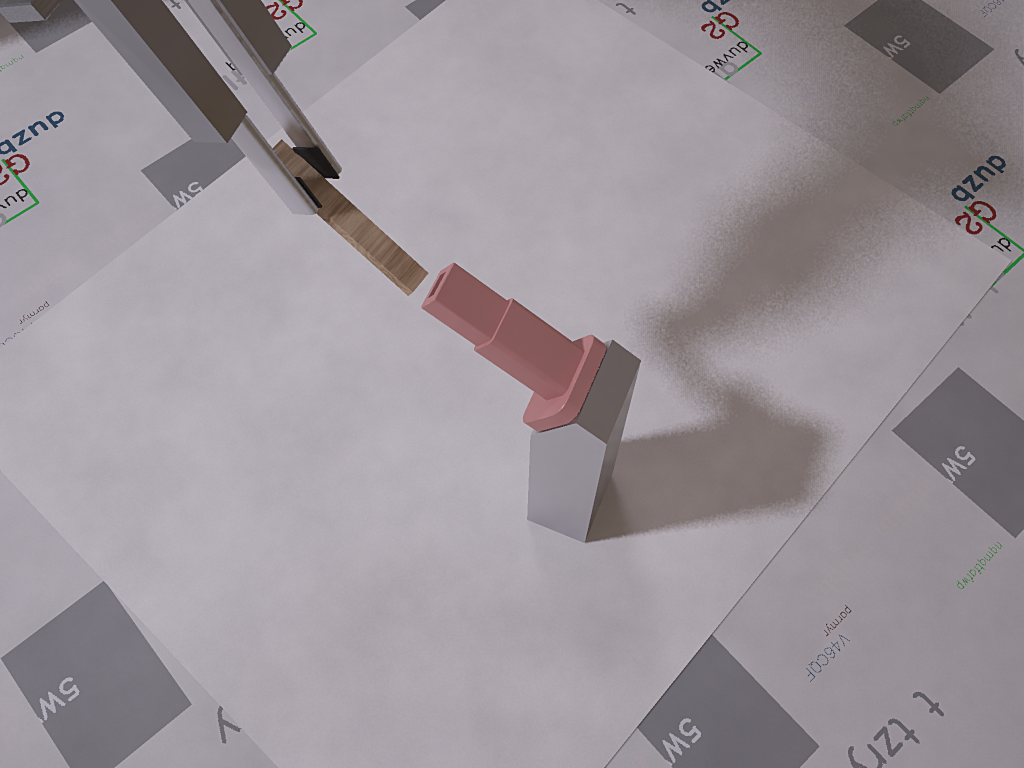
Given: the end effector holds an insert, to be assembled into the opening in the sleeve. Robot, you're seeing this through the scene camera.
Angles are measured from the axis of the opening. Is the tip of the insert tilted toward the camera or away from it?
toward
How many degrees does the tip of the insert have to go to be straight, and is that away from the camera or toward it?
7°, away from the camera
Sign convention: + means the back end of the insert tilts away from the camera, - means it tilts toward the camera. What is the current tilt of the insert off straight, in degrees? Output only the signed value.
+7
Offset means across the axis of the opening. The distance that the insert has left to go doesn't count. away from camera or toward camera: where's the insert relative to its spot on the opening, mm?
away from camera, 7.7 mm
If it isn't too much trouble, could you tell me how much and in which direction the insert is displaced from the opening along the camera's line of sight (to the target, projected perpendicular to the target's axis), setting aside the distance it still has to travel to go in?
7.7 mm away from the camera
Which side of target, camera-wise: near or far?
Far.
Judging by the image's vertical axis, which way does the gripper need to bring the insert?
Up
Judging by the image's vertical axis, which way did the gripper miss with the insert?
Down
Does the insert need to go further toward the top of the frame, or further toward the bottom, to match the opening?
Further toward the top
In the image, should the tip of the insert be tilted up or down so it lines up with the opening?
up
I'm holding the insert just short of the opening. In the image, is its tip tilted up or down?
Down
